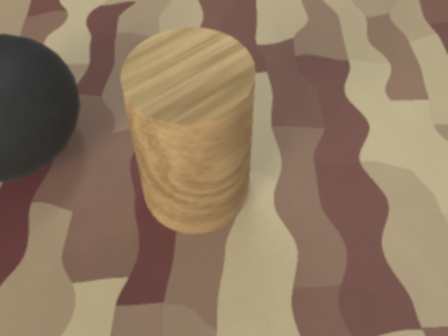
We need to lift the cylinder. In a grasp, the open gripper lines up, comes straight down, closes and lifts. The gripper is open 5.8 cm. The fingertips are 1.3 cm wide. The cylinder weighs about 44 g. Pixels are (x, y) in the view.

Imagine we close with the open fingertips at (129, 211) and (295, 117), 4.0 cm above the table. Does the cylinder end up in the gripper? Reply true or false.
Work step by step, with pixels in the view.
Way in: clear.
The fingers overlap it by 2.0 cm from their tips.
They meet a corner or a slope.
That's too steep for friction to hold.
Answer: false
